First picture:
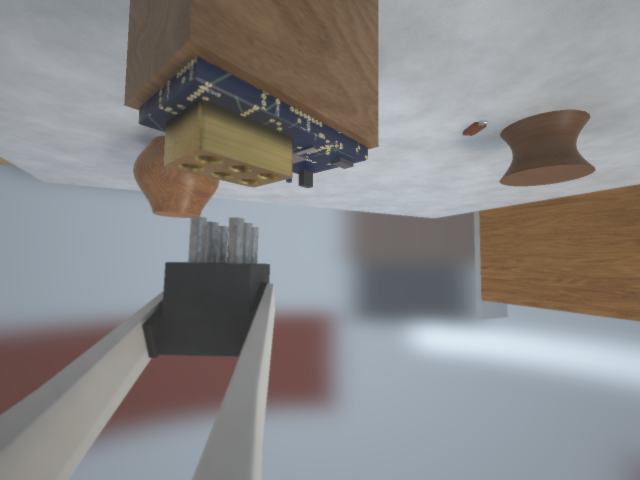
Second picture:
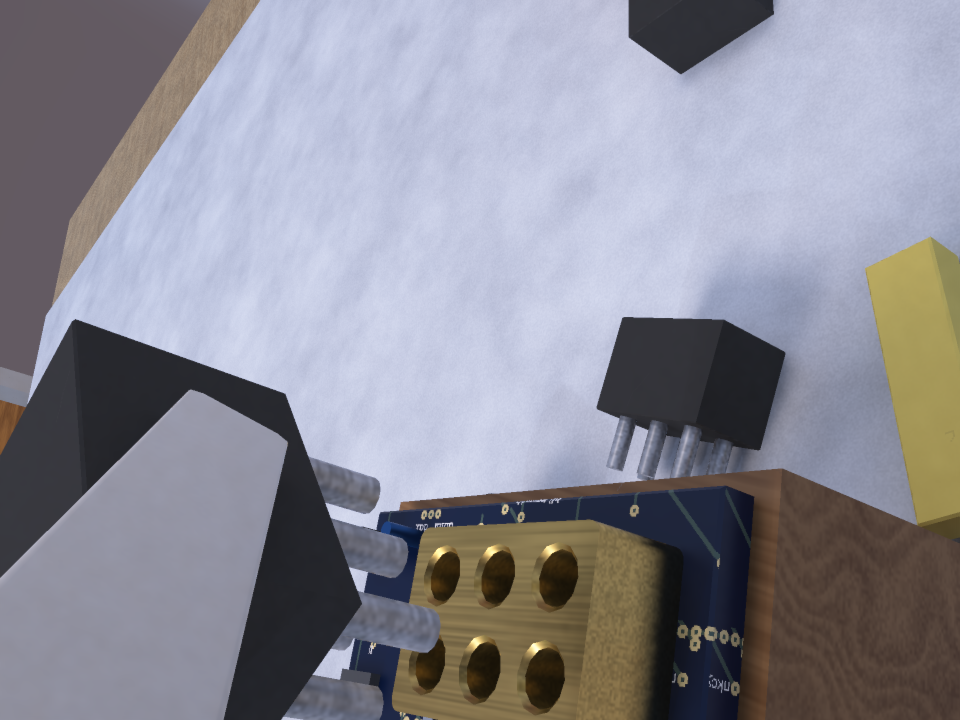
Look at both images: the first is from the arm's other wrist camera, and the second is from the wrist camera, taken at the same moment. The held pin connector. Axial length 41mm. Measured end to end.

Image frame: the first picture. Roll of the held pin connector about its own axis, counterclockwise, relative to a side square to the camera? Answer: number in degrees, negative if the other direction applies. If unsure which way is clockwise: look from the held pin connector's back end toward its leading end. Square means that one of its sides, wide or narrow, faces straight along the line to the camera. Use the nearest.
+16.4
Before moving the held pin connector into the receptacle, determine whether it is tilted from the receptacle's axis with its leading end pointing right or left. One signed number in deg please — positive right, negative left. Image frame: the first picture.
+1.0
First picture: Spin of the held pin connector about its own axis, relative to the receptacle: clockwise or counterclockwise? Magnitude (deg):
42.0 degrees clockwise
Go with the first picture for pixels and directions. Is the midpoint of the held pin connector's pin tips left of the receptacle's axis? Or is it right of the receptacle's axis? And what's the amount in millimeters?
0 mm
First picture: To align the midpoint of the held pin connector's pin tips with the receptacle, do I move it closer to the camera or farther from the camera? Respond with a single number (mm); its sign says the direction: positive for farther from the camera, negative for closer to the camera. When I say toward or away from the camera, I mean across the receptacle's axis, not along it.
0
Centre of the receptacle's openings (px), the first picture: [231, 172]
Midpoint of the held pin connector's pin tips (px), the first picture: [228, 223]
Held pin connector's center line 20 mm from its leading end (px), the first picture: [226, 279]
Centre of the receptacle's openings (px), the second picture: [486, 622]
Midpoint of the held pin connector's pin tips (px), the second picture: [370, 595]
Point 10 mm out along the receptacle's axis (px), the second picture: [425, 608]
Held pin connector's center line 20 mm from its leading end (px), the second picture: [219, 558]
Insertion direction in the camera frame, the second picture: [0.77, 0.32, 0.55]
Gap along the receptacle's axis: 19 mm
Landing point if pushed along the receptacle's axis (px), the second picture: [489, 622]
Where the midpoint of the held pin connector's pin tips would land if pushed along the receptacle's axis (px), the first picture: [230, 172]
